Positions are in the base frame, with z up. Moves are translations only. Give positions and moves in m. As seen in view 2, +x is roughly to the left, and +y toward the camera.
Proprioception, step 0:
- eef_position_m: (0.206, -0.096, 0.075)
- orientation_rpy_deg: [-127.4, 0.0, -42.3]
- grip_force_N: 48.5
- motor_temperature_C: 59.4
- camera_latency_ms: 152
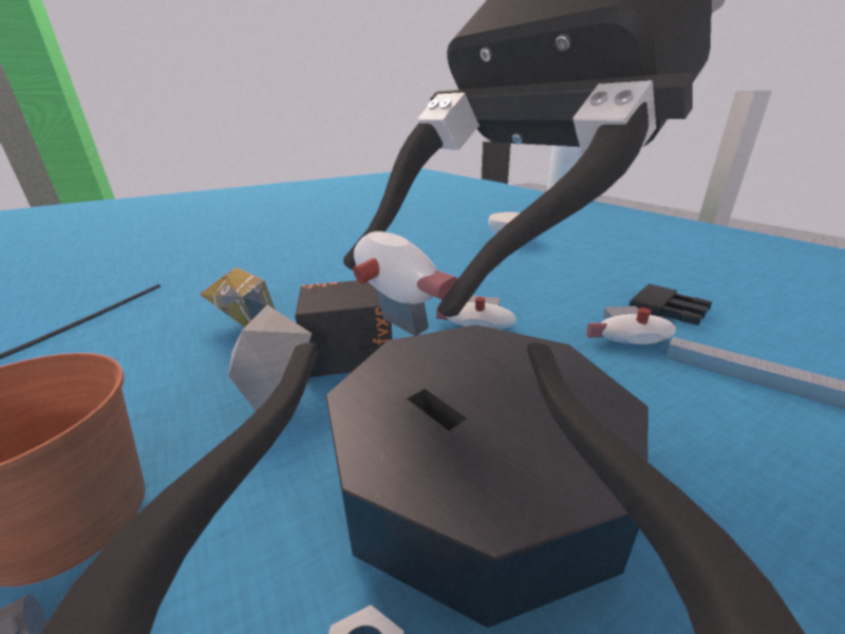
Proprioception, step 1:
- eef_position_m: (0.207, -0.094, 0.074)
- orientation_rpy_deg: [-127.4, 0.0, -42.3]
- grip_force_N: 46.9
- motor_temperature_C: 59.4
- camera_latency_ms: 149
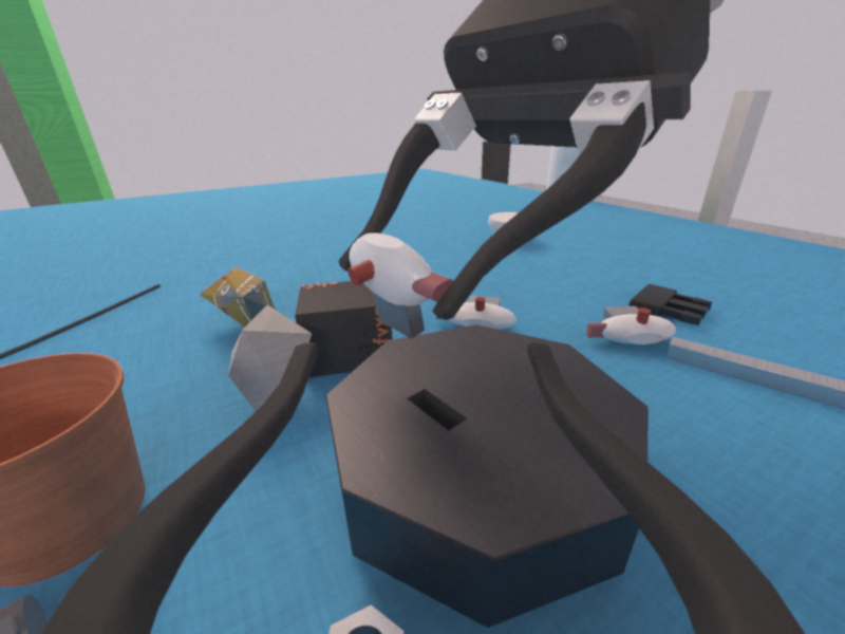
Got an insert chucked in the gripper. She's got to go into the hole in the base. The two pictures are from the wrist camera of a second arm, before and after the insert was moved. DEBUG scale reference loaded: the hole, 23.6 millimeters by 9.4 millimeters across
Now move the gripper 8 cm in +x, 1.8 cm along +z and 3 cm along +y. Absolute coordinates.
(0.287, -0.064, 0.092)
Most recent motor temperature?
59.4 C
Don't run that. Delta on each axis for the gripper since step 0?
(0.001, 0.002, -0.001)
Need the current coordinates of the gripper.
(0.207, -0.094, 0.074)
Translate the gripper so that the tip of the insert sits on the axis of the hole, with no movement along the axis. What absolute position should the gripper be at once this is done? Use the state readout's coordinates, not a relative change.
(0.192, -0.074, 0.074)
